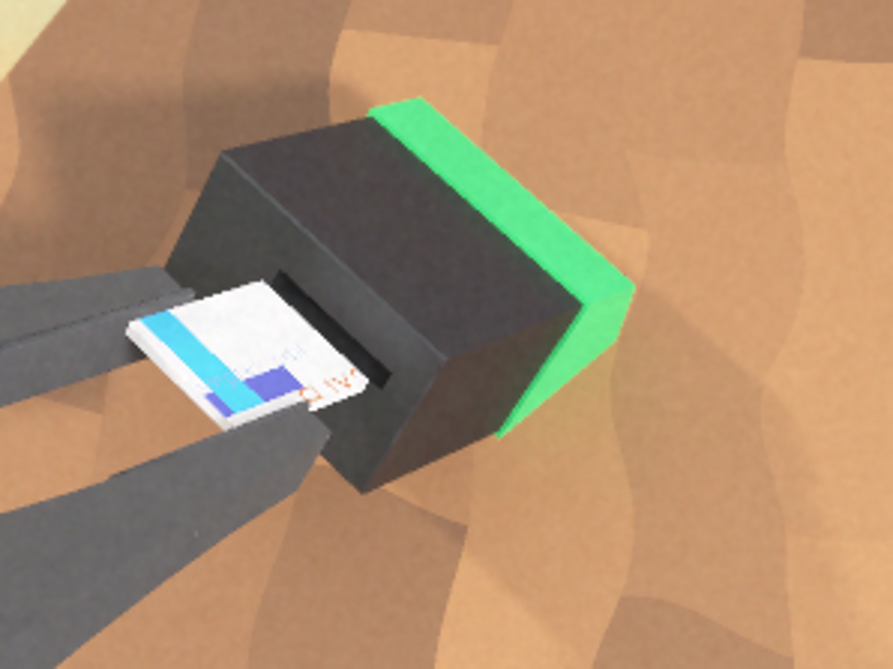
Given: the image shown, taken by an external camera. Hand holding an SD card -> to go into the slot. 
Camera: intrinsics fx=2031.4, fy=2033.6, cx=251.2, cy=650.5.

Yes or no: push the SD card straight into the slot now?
Yes. It's lined up and straight, so guide it straight in.
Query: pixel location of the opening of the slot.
[330, 329]
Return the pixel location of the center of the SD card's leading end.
[312, 335]
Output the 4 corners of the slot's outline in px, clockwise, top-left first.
[279, 268], [392, 373], [381, 390], [269, 285]
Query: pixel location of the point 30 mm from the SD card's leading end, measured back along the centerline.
[190, 378]
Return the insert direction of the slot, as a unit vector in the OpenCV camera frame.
[0.61, -0.32, 0.72]
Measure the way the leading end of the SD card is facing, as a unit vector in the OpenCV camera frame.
[0.61, -0.32, 0.72]
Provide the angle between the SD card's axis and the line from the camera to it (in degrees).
39°
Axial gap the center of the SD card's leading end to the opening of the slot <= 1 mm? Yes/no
no
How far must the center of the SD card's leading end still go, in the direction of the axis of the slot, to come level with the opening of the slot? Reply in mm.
4.5 mm
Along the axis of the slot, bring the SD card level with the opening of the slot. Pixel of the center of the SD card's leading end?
[329, 329]
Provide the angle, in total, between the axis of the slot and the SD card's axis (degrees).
0°
